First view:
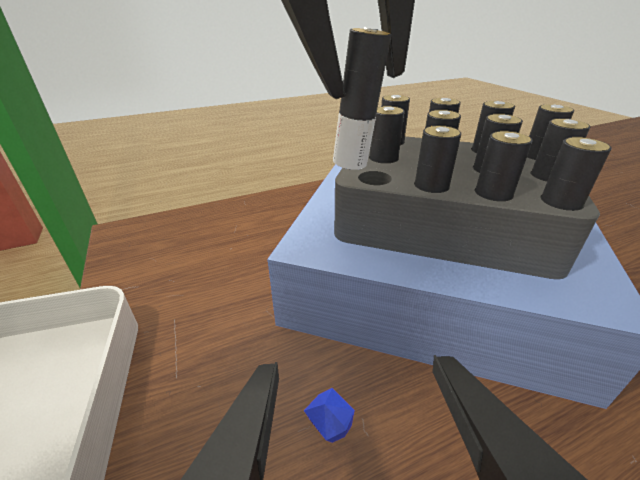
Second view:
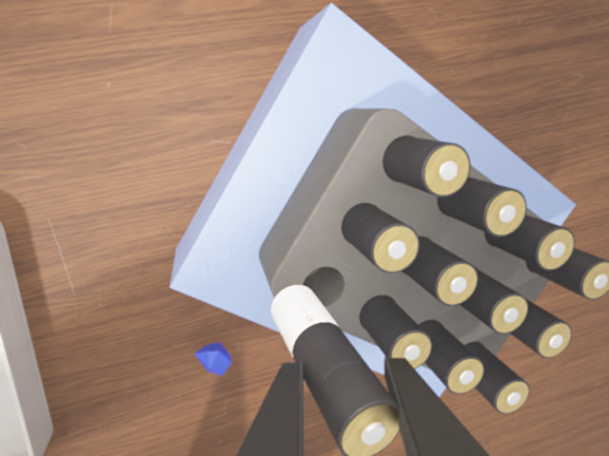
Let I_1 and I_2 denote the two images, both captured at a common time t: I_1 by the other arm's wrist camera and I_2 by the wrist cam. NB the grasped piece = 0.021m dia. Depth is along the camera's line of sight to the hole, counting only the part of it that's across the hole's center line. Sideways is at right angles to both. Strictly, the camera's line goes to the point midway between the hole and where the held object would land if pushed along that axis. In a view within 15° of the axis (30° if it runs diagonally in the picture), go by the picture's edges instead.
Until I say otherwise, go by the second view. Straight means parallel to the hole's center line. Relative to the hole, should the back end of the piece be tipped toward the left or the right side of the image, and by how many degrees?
Toward the left side, 4 degrees

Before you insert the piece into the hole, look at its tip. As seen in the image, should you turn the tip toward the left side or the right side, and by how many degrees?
The right side, 4 degrees

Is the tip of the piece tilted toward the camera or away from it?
toward

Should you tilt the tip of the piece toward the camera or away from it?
away
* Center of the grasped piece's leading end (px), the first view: x=349, y=162
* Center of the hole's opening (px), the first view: x=374, y=177
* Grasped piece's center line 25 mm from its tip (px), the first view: x=356, y=121
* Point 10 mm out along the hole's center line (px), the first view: x=376, y=163
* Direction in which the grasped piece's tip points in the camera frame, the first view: [-0.10, 0.80, 0.59]
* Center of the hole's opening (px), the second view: x=323, y=287
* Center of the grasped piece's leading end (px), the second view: x=293, y=305
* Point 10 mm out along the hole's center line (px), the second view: x=330, y=296
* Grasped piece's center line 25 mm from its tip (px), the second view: x=314, y=338
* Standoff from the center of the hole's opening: 12.9 mm
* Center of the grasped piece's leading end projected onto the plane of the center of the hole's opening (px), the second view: x=287, y=292
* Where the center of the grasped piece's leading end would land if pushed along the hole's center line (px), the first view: x=348, y=181

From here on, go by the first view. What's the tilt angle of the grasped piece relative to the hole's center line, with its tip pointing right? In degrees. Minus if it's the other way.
-6

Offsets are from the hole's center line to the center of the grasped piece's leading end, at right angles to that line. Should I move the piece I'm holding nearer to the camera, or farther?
I should move it farther.

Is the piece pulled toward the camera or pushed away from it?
pulled
